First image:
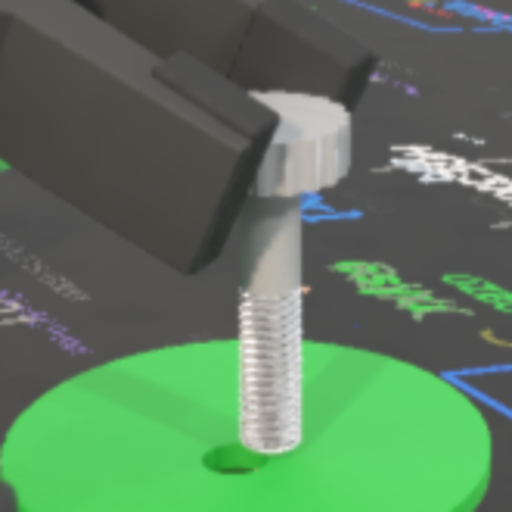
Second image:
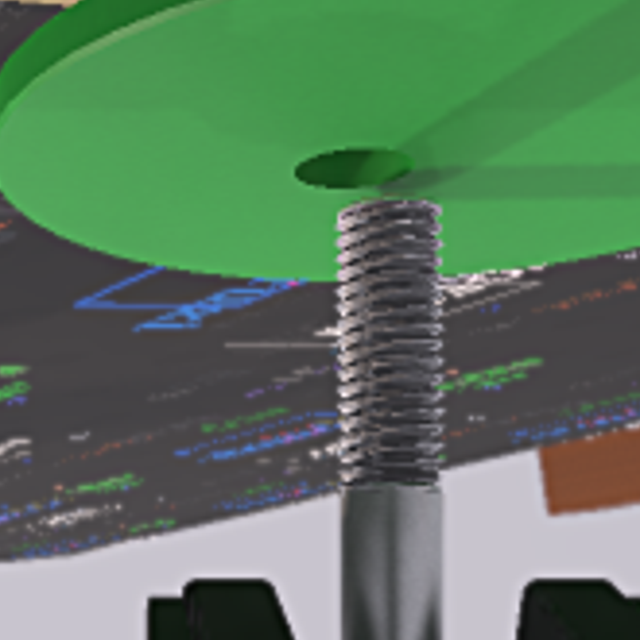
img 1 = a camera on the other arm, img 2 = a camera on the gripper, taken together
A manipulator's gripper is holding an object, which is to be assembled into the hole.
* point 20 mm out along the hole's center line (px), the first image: [230, 317]
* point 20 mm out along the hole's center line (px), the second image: [356, 435]
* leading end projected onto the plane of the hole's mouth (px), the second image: [388, 185]
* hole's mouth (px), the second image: [354, 169]
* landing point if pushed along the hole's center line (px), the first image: [271, 453]
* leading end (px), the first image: [271, 440]

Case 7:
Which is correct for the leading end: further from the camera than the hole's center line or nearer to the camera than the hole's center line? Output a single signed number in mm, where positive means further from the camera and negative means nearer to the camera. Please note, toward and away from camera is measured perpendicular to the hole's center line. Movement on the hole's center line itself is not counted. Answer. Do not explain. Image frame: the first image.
1.3

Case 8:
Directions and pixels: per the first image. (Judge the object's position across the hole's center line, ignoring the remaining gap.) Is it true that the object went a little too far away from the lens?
Yes
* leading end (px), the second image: [388, 209]

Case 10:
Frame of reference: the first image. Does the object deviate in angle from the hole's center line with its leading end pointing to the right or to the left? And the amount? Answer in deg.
left, 1 deg
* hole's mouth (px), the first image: [235, 459]
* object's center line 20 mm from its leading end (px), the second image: [390, 468]
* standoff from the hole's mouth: 1.9 mm

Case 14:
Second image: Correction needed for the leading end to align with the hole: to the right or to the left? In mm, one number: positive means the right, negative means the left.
-2.5

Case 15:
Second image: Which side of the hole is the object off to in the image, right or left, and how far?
Right, 2.5 mm
